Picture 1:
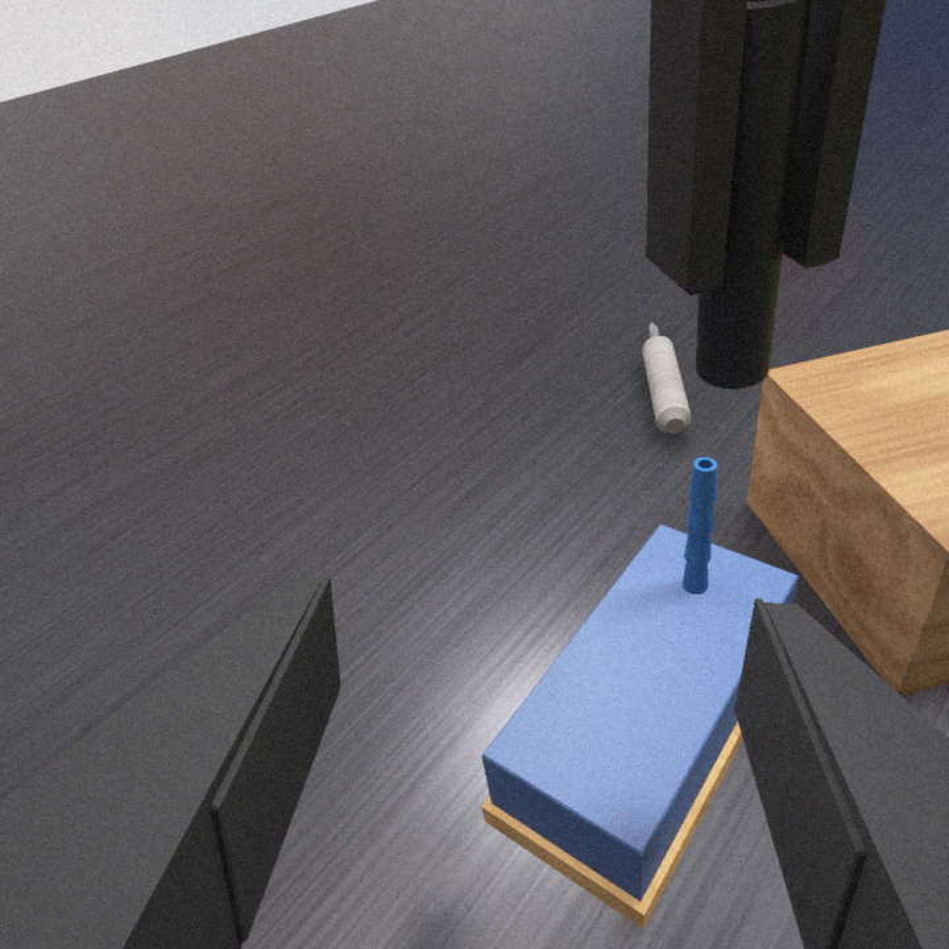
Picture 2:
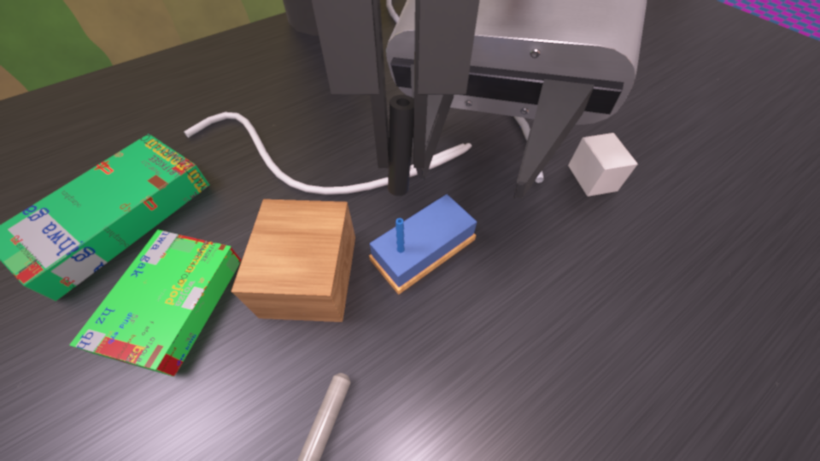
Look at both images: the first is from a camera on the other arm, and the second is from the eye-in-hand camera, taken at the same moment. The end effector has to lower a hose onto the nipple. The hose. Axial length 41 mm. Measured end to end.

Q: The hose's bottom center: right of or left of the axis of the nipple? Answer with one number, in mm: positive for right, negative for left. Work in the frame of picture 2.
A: 0

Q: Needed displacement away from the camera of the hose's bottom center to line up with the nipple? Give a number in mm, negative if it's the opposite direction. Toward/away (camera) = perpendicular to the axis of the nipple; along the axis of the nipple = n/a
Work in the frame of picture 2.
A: -4

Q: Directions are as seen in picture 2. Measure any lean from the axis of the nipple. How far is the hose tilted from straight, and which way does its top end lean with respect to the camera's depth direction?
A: 3 degrees, top end away from the camera

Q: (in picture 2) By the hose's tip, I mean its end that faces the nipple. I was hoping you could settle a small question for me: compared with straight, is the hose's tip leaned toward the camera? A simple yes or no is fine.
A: Yes

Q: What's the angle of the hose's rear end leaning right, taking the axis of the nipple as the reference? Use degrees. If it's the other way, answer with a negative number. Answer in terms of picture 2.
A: 4

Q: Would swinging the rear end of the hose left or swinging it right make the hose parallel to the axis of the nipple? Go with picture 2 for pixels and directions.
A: left
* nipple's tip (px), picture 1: (705, 464)
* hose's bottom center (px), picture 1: (732, 369)
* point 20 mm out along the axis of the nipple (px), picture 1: (715, 342)
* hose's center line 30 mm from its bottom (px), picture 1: (749, 125)
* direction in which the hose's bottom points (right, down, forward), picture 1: [0.15, 0.72, 0.67]
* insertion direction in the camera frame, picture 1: [0.10, 0.78, 0.62]
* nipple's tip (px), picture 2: (399, 221)
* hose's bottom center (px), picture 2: (398, 188)
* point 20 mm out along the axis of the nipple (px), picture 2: (398, 193)
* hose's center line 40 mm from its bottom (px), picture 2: (402, 105)
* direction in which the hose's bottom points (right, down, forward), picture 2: [-0.07, 0.61, 0.79]
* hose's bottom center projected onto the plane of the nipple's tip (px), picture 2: (399, 214)
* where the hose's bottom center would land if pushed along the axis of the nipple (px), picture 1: (720, 479)
